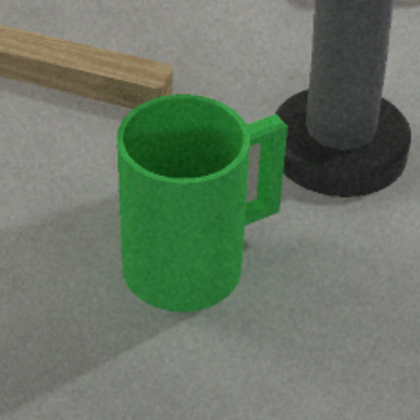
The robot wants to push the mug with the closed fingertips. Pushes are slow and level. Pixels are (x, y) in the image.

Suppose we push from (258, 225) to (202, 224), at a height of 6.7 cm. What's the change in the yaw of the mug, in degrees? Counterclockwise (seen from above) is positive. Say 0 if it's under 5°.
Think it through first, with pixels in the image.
In the image, it goes mostly left.
The center of mass is at (192, 208). Projected to the push's height, it's at (193, 181).
The push's line passes below the center of mass.
Pushing left, below the center of mass, turns it clockwise.
Answer: -21
